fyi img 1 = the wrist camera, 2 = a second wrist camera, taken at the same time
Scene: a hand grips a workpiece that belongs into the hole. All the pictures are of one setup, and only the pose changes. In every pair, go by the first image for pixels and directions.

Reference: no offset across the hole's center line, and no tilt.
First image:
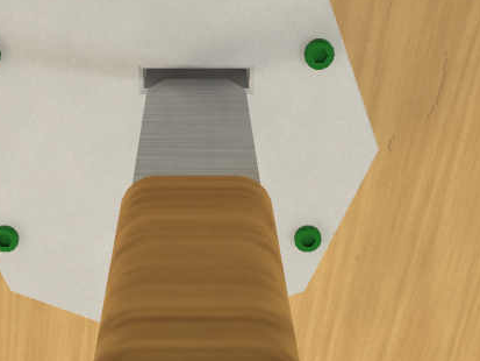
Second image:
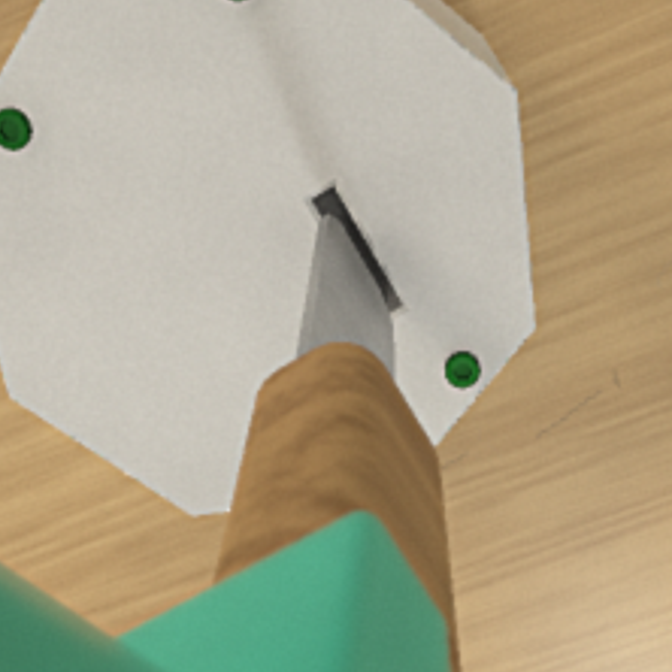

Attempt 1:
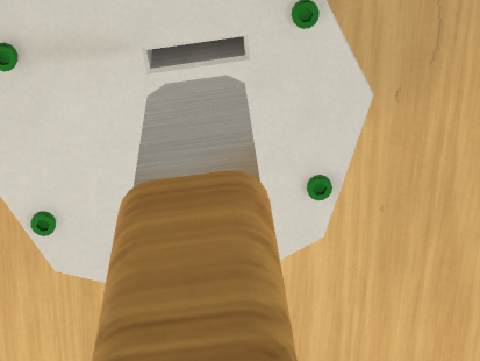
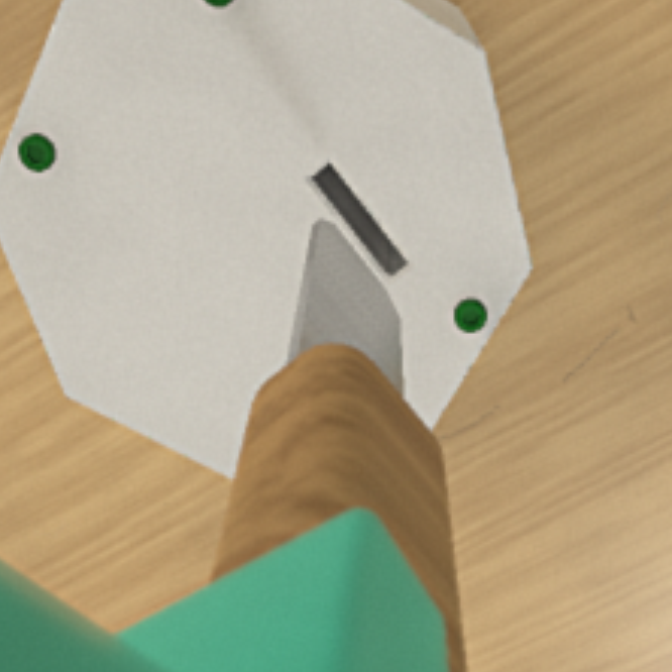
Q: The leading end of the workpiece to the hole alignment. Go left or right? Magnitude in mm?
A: 0.1 mm left
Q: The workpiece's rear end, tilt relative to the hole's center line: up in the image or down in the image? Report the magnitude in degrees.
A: 0 degrees
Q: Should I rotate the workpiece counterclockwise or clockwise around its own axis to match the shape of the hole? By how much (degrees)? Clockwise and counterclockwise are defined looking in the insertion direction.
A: 0 degrees
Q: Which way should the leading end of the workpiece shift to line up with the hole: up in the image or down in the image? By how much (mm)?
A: 0.1 mm up
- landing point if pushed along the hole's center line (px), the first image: [196, 54]
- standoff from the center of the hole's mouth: 19.8 mm
